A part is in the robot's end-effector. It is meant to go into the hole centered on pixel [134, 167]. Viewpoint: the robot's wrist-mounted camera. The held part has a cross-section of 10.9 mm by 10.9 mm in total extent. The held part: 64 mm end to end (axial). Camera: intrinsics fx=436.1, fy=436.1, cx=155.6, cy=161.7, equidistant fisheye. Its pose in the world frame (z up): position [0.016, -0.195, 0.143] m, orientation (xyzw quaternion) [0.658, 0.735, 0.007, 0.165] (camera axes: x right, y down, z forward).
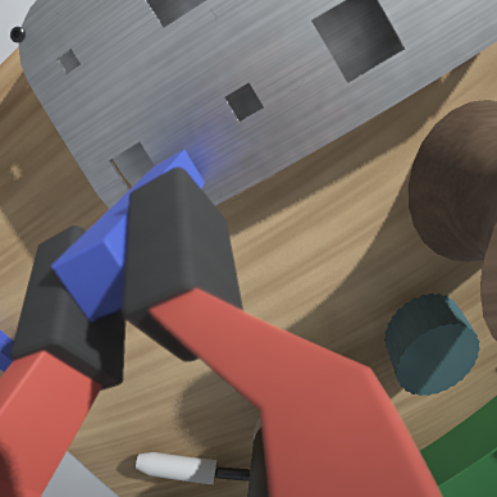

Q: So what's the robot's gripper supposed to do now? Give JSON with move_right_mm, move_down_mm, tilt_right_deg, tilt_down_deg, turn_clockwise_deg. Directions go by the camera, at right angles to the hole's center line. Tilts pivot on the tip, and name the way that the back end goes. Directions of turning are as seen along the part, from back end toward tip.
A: {"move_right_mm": -12.9, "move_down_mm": -1.2, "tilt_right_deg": 0, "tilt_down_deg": 0, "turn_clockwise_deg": 0}
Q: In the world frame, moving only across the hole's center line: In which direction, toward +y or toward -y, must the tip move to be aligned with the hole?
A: -y
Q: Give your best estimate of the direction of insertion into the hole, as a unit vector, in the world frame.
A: [0.00, 0.00, -1.00]
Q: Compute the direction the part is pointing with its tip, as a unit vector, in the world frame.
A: [0.00, 0.00, -1.00]
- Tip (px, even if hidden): (178, 174)
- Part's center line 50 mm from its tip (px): (124, 246)
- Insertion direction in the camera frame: [0.23, -0.23, 0.95]
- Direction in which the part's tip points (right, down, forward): [0.24, -0.22, 0.95]
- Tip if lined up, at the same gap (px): (134, 167)
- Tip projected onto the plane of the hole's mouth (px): (178, 174)
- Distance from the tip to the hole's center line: 13 mm
